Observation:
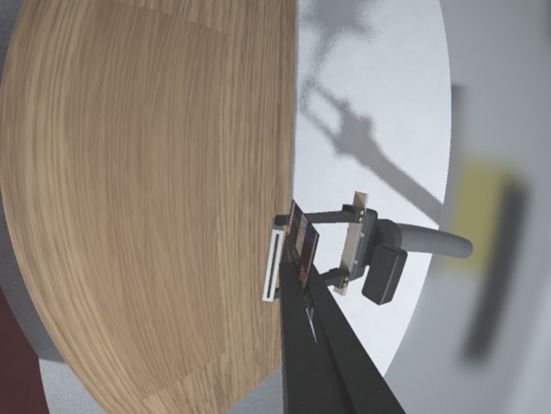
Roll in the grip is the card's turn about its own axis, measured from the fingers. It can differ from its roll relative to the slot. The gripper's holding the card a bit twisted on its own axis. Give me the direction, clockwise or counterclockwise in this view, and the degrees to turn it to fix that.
Counterclockwise, 7.9°

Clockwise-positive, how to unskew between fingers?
-7.9°

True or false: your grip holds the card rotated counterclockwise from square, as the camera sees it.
False

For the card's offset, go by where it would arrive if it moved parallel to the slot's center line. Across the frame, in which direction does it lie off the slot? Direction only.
right

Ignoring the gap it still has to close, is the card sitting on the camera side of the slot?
Yes

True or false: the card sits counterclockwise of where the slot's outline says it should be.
False.

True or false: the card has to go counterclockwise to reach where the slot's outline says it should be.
True.

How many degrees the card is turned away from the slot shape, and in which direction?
1.6° clockwise
